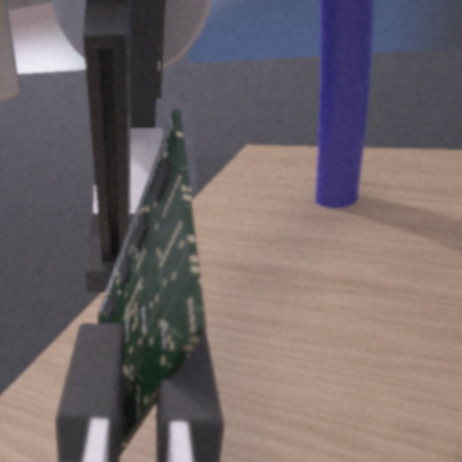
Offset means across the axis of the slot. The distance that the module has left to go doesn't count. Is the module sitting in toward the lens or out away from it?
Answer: out
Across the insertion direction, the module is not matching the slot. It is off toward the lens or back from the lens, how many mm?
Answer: Back from the lens, 3 mm.
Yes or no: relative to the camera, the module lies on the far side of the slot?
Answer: Yes
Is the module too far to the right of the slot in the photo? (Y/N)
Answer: Y
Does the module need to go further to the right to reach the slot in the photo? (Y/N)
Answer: N
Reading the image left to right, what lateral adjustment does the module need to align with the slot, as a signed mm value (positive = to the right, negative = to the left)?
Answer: -6 mm
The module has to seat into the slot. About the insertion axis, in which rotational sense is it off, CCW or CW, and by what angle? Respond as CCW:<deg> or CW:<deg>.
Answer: CW:16
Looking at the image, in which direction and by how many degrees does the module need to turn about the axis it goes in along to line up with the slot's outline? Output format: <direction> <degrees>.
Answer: counterclockwise 16
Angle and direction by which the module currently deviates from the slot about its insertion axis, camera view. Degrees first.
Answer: 16° clockwise
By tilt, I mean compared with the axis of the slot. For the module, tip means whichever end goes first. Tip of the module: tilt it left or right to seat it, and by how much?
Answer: Right by 2°
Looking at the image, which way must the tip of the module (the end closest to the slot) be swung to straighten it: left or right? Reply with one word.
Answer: right
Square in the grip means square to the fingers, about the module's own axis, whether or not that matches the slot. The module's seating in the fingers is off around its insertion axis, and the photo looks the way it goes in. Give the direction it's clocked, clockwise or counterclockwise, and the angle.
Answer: clockwise, 16°
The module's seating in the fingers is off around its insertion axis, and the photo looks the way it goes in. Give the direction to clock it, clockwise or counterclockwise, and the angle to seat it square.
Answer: counterclockwise, 16°
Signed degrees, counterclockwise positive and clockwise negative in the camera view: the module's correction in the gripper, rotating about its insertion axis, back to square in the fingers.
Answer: 16°
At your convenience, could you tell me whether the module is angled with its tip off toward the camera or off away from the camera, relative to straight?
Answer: Away
